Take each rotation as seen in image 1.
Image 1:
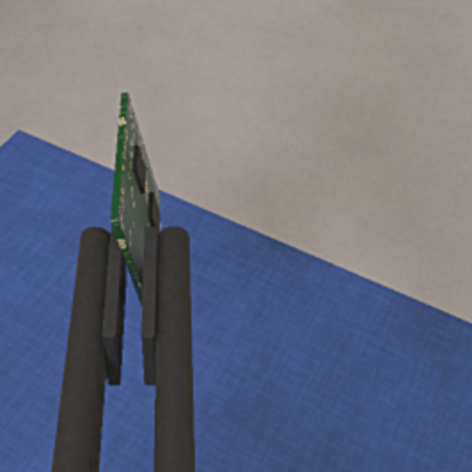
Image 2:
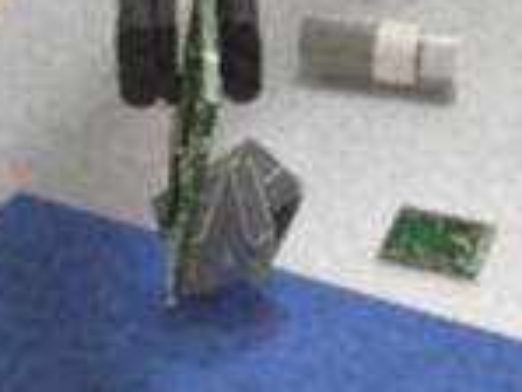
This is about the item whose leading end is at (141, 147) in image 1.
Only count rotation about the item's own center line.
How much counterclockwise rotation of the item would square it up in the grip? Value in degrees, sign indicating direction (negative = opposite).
-11
